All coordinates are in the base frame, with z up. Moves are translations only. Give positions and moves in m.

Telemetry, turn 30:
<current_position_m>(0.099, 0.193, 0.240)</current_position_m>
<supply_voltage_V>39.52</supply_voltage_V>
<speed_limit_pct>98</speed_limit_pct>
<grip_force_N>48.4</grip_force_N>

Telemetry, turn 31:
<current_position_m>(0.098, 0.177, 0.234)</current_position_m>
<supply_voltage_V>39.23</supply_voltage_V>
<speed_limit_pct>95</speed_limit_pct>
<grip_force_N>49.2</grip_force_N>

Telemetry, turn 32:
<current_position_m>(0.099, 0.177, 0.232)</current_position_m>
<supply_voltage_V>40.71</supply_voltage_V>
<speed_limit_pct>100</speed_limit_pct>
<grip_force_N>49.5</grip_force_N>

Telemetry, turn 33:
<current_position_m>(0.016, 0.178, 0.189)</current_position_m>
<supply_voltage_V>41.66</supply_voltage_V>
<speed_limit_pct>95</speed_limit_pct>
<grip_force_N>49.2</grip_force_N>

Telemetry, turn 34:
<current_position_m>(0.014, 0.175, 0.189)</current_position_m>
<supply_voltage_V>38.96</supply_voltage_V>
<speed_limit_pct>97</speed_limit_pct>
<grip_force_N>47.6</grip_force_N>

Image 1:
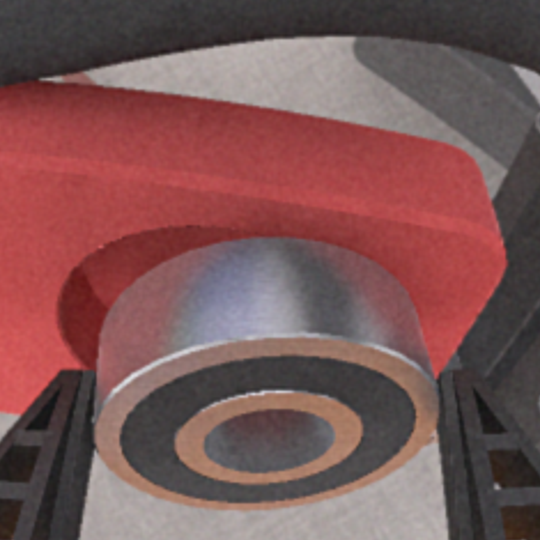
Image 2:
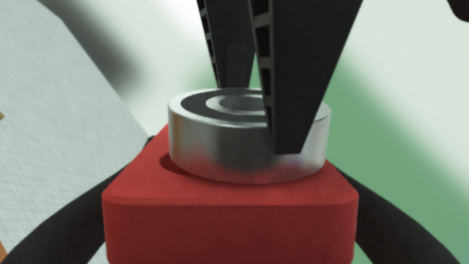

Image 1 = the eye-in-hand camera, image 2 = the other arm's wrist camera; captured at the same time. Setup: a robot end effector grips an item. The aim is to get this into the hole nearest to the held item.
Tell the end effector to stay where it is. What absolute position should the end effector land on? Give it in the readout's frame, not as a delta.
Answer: (0.014, 0.175, 0.189)

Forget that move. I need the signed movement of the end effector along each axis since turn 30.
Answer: (-0.085, -0.018, -0.051)

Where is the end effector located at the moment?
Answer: (0.014, 0.175, 0.189)
